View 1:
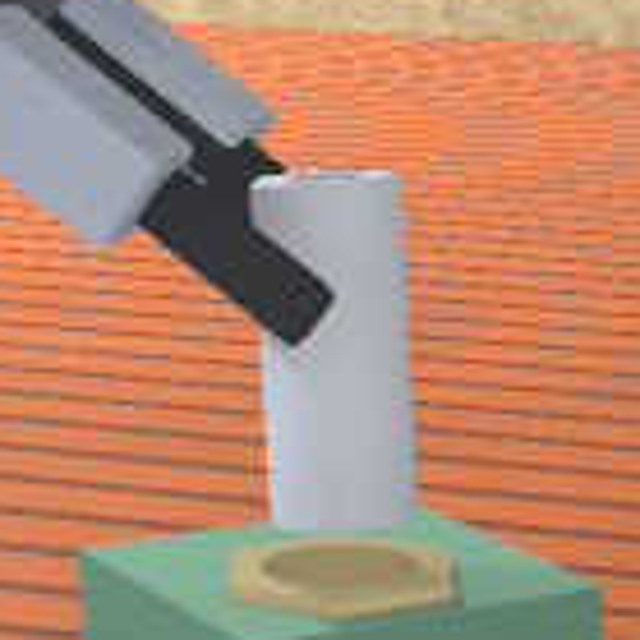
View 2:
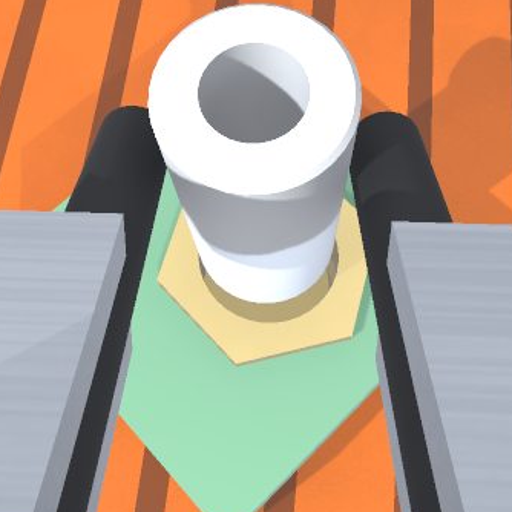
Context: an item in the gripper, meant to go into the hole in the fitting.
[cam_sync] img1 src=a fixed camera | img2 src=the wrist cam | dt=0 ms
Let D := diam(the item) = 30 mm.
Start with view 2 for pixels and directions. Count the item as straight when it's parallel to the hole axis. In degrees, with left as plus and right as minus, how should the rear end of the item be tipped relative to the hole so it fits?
-2.2°
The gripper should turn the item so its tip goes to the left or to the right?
So the tip goes to the left.
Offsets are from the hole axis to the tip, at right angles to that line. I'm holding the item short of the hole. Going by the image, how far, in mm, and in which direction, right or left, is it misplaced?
1.0 mm, left
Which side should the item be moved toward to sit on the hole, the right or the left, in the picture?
right
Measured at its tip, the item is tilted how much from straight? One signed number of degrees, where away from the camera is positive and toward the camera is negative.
+3.9°
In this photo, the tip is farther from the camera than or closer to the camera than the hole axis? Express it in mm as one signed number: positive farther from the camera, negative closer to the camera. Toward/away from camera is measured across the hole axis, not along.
0.5
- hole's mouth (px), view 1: (340, 566)
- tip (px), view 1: (344, 515)
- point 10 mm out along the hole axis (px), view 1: (340, 519)
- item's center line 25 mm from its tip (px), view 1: (337, 395)
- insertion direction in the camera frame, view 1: [-0.02, 0.96, 0.29]
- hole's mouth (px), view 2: (268, 254)
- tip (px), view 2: (265, 235)
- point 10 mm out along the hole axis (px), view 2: (269, 238)
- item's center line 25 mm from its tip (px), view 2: (262, 197)
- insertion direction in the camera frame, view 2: [0.03, 0.43, 0.90]
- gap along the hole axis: 10.6 mm
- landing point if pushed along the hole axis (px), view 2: (264, 251)
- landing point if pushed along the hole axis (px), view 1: (344, 565)
